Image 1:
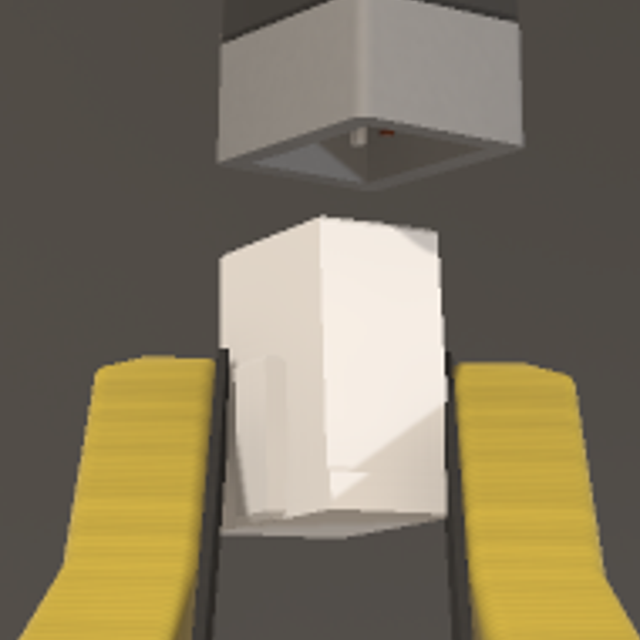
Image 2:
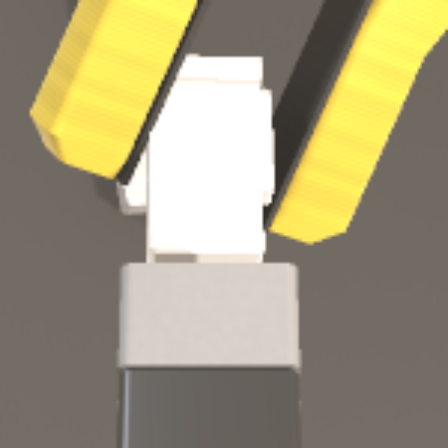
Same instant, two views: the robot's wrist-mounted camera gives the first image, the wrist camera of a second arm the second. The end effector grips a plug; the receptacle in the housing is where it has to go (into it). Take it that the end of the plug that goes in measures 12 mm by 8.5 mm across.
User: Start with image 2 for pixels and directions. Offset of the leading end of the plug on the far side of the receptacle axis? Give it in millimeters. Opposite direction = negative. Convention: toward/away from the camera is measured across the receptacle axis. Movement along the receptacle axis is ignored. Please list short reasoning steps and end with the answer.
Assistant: Image 2: leading end at (203, 283), receptacle at (209, 310)
Image 1: leading end at (326, 241), receptacle at (367, 156)
Let g be the gap along the axis, d the offset away from image 2's camera, and s the offset to the right in image 2
s ≈ -0.4 mm
In image 2 it looks 2.0 mm out along the axis: 0.91 g - 0.41 d = 2.0
In image 1 it looks 5.3 mm out along the axis: 0.97 g + 0.18 d - 0.13 s = 5.3
Solving: g = 4.5 mm, d = 5.1 mm
Answer: 5.1
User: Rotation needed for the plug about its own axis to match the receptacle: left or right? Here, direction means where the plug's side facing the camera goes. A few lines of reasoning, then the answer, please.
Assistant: Across its leading end, its midline runs from (148, 283) to (258, 284)
Matched to the receptacle, that would run from (148, 284) to (258, 282)
So it's rolled about 3° right
Answer: left
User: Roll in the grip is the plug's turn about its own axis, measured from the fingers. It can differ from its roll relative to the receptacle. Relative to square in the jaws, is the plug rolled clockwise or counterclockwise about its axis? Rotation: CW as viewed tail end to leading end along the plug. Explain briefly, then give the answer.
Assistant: Across its leading end, its midline runs from (148, 283) to (258, 284)
Square in the fingers, that would run from (158, 272) to (247, 295)
So it's rolled about 32° clockwise
Answer: clockwise
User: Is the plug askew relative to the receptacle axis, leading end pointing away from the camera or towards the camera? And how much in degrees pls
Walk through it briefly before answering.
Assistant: Leading end at (203, 283)
10 mm back along its center line: (201, 166)
If it were straight, that would be at (203, 169)
The difference has a component of 2.6 px towards the camera
At about 5.95 px/mm, that's 2.6 / 5.95 = 0.4 mm
Its tail end leans asin(0.4 / 10) = 2° that way, so its leading end points away from the camera
Answer: away, 2 deg
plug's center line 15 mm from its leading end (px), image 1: (334, 498)
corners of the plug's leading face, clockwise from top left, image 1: (220, 254), (319, 214), (437, 228), (333, 266)
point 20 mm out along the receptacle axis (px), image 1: (367, 503)
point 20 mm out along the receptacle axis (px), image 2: (209, 78)
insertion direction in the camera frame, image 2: [0.00, 0.80, -0.60]
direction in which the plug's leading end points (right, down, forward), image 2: [0.02, 0.83, -0.56]
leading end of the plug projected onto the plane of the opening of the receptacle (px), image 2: (203, 337)
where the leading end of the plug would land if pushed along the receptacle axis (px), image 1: (327, 171)
